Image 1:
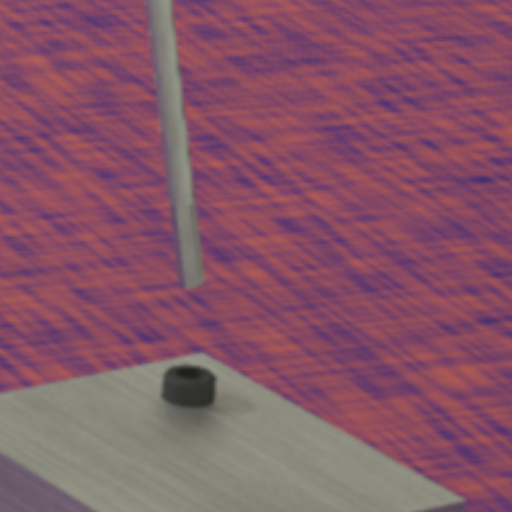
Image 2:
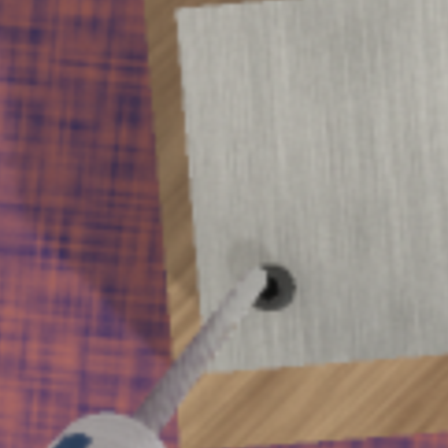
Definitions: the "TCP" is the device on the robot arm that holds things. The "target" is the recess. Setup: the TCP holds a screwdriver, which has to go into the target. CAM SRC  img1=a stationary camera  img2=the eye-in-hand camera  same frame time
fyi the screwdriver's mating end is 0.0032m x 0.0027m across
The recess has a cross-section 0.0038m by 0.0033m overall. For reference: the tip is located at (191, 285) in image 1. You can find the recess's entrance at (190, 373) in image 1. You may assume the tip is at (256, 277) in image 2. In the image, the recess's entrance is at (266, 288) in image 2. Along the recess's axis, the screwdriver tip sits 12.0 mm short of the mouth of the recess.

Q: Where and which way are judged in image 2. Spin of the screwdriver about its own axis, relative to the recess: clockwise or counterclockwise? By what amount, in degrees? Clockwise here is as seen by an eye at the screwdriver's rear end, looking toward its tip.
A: Hard to tell from this view: probably between 9° clockwise and 26° counterclockwise. I'd look again from closer, or from another side.
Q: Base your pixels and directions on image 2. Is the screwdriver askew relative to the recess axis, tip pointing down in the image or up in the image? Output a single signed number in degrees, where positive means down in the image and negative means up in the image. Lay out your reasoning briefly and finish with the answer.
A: Tip at (256, 277)
50 mm back along its center line: (171, 390)
If it were straight, that would be at (135, 274)
The difference has a component of 117.0 px down in the image
At about 9.67 px/mm, that's 117.0 / 9.67 = 12.1 mm
Its rear end leans asin(12.1 / 50) = 14° that way, so its tip points up in the image
=> -14
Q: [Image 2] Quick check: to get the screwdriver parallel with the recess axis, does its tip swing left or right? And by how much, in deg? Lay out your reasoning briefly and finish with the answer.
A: Tip at (256, 277)
50 mm back along its center line: (171, 390)
If it were straight, that would be at (135, 274)
The difference has a component of 30.2 px right
At about 9.52 px/mm, that's 30.2 / 9.52 = 3.2 mm
Its rear end leans asin(3.2 / 50) = 4° that way, so its tip points left
=> Right, 4°
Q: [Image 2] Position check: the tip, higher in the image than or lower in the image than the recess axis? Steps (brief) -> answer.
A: Tip at (256, 277), recess at (266, 288)
Gap along the axis ≈ 12.0 mm
Pushed straight in, it lands at (278, 277)
Its miss has a component of 10.3 px up in the image
Scale that way ≈ 7.24 px/mm
Offset = 10.3 / 7.24 = 1.4 mm
=> Higher
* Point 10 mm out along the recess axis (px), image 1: (195, 296)
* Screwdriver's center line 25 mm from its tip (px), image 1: (167, 80)
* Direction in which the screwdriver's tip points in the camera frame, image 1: [0.12, 0.98, 0.14]
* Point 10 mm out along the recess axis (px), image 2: (248, 288)
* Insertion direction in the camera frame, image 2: [0.05, -0.01, 1.00]
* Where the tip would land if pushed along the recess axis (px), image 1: (184, 379)
